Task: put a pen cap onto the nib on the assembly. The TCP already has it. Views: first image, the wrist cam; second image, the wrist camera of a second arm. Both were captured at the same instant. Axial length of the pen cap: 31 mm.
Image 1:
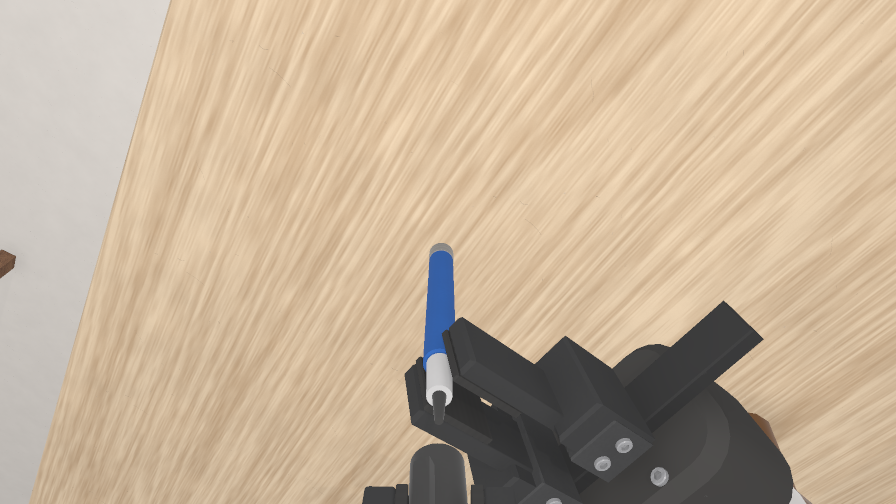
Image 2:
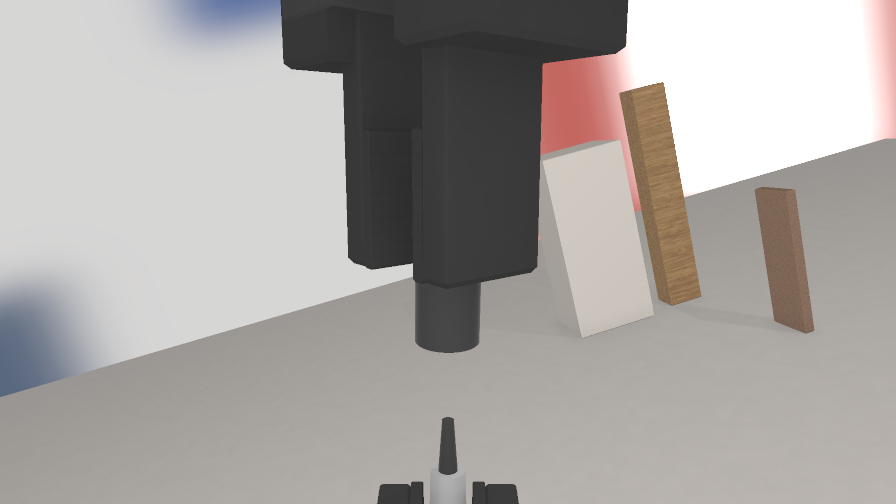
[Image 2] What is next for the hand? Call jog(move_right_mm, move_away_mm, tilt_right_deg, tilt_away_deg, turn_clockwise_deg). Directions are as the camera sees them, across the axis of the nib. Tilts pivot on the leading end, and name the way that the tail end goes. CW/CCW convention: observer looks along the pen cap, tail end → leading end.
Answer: jog(0.2, -0.1, -1, 1, 0)
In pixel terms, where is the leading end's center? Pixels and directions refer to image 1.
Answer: (437, 464)
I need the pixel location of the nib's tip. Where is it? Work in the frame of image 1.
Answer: (438, 421)
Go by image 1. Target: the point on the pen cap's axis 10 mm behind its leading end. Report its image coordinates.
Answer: (438, 499)
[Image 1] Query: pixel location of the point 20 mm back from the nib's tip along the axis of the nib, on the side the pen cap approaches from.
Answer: (438, 482)
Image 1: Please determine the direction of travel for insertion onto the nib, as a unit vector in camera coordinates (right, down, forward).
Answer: [-0.01, -0.36, 0.93]
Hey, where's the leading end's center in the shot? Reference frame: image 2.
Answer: (447, 342)
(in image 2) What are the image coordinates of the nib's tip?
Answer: (448, 419)
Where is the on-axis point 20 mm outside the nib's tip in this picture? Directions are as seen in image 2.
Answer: (448, 313)
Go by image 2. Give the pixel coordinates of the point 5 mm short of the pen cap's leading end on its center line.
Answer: (447, 315)
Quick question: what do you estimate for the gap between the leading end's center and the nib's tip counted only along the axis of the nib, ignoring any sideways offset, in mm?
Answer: 15
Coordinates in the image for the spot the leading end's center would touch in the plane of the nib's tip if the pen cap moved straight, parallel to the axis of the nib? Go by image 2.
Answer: (447, 419)
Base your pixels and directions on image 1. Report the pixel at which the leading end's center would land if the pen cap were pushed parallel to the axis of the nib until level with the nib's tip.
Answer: (438, 421)
